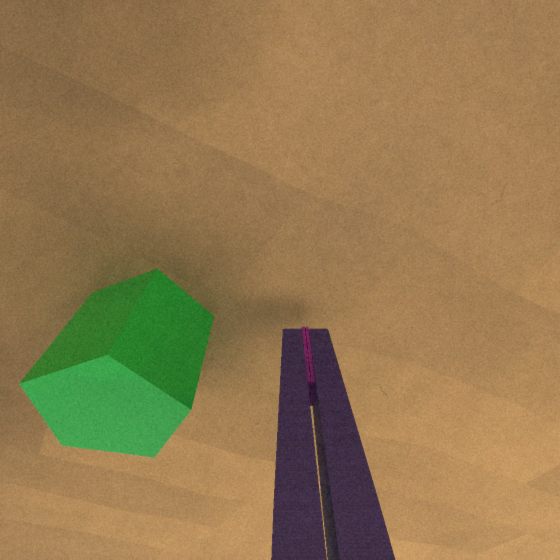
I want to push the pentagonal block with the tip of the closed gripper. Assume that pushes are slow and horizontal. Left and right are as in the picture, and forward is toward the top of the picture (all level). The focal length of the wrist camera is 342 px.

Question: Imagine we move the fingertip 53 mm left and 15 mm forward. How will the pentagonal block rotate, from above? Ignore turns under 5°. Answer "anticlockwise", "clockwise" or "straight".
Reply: anticlockwise
